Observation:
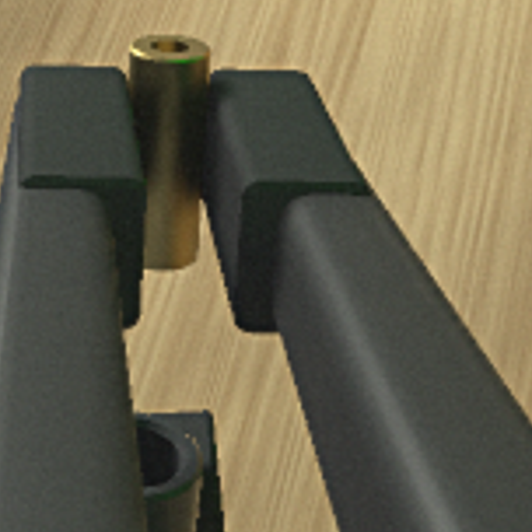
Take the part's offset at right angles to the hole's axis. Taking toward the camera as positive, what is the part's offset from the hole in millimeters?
-13.2 mm
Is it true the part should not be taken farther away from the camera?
Yes
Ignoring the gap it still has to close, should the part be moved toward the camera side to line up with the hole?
Yes
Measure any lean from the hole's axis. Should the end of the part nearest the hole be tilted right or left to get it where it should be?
left
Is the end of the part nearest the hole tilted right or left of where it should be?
right
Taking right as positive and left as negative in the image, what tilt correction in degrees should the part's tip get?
-2°
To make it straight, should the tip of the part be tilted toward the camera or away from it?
The tip should be tilted 4° away from the camera.
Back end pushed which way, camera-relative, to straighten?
Toward the camera.
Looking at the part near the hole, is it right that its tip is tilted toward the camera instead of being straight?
Yes
